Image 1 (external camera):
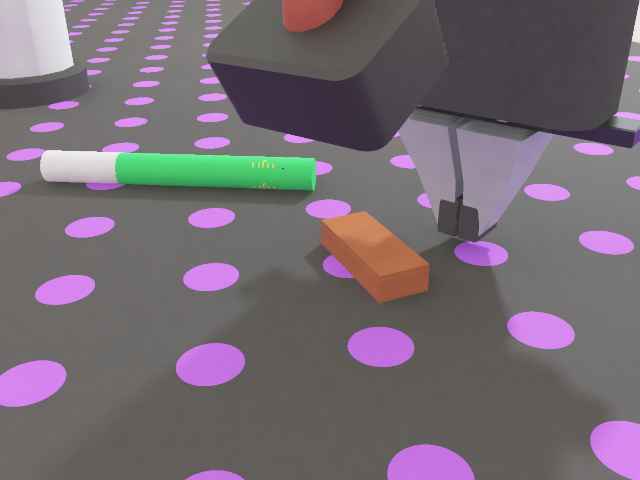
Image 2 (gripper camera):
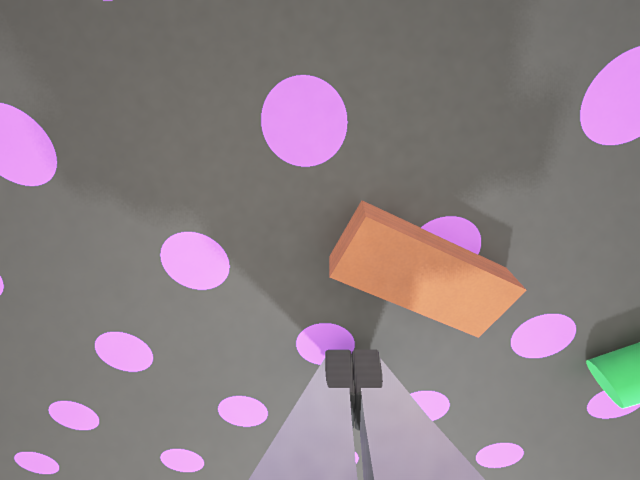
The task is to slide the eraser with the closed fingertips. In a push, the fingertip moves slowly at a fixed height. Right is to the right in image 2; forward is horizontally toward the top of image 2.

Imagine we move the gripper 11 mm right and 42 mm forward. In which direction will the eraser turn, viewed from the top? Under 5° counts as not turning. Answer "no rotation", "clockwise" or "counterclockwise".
clockwise
